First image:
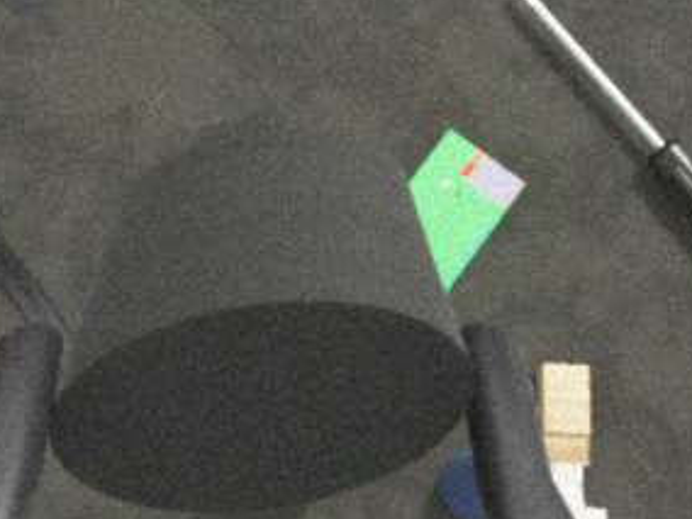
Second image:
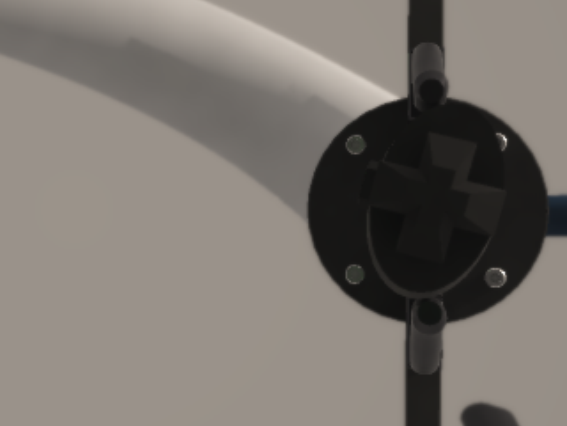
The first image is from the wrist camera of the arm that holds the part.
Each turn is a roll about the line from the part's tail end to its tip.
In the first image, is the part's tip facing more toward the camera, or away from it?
away
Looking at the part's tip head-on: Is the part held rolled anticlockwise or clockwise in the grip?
clockwise
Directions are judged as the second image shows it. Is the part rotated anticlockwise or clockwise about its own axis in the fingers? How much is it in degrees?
clockwise, 14.5 degrees
